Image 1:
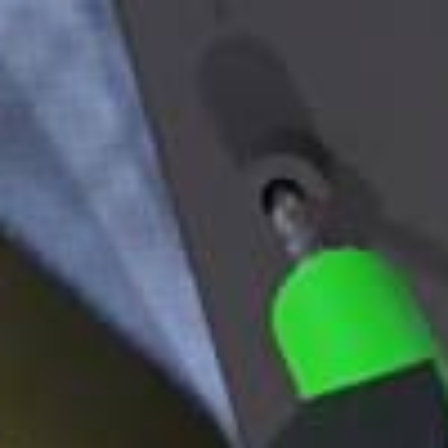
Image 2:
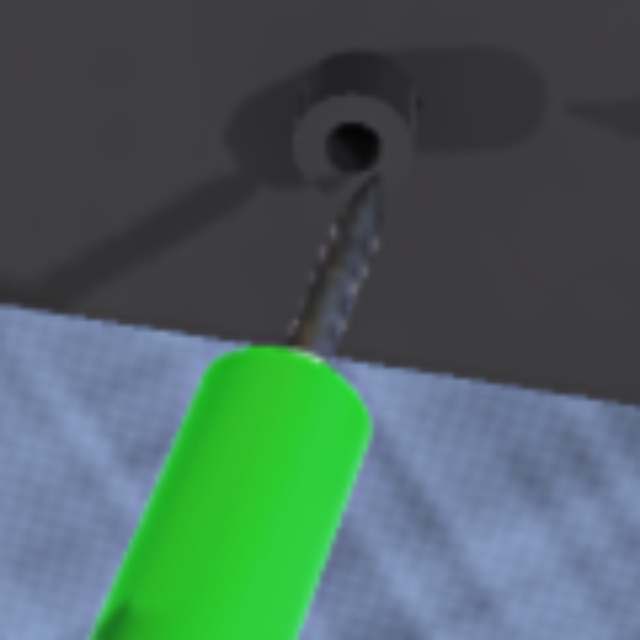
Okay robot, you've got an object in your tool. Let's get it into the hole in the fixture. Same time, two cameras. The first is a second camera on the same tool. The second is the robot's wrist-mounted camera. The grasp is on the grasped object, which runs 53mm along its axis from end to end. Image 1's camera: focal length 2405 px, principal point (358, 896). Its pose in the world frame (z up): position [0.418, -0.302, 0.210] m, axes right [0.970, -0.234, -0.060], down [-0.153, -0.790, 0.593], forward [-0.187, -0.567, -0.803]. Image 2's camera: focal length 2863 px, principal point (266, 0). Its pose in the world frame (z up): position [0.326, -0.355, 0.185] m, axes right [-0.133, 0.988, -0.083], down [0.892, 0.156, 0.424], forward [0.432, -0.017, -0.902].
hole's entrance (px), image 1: (282, 199)
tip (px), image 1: (279, 187)
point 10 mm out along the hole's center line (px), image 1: (268, 260)
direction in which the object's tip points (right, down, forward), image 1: [-0.25, -0.66, 0.71]
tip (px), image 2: (378, 174)
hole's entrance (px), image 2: (353, 147)
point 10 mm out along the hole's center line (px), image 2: (341, 251)
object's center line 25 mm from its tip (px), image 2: (221, 569)
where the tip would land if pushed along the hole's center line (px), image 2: (380, 157)
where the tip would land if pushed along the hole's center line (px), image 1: (281, 177)
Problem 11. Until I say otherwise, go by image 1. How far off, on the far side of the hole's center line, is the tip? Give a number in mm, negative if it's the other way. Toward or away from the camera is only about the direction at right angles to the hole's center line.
-1.4
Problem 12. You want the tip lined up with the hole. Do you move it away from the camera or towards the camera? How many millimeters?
away, 1.4 mm
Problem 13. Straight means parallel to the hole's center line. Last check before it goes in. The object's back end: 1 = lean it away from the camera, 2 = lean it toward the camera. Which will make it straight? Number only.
2
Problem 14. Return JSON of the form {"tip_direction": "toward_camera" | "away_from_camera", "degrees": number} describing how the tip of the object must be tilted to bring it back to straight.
{"tip_direction": "away_from_camera", "degrees": 2.0}
